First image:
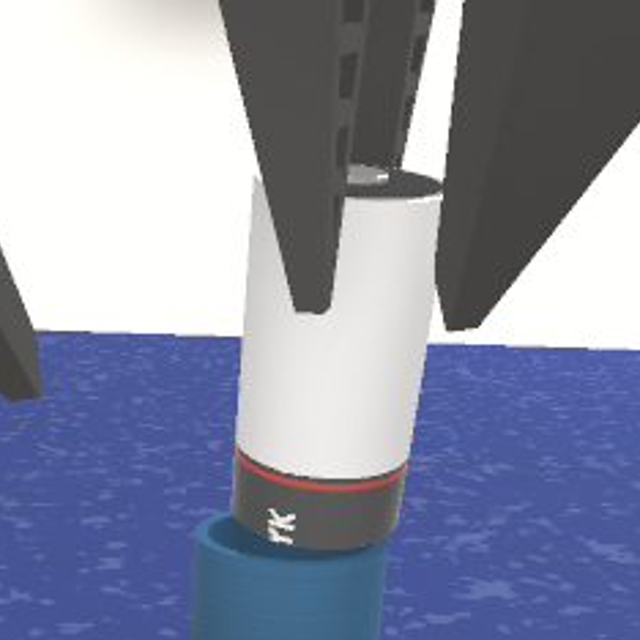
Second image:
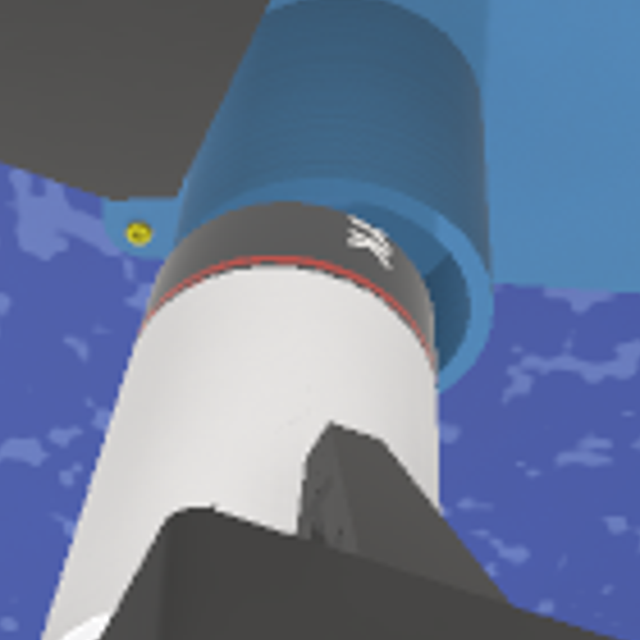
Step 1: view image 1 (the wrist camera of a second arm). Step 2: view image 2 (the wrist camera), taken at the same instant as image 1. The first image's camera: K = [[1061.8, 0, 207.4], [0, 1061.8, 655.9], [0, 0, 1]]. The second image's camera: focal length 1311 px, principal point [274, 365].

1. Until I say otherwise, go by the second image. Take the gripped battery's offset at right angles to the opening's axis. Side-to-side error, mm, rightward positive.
-4.1 mm

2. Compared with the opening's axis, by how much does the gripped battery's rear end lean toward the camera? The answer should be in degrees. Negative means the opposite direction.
10.6

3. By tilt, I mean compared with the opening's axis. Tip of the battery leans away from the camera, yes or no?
Yes
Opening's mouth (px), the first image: [290, 534]
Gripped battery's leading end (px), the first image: [314, 511]
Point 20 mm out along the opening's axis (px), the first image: [297, 434]
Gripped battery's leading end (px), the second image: [290, 328]
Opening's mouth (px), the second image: [327, 310]
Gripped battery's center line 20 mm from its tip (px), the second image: [275, 432]
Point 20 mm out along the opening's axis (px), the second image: [318, 435]
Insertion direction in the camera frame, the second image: [0.08, -0.70, 0.71]
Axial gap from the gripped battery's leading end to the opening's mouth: 5.3 mm
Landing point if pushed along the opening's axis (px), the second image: [293, 298]
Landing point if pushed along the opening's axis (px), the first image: [312, 537]

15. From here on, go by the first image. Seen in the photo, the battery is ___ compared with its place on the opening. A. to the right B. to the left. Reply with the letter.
A

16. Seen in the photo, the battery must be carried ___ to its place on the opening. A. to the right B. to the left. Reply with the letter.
B
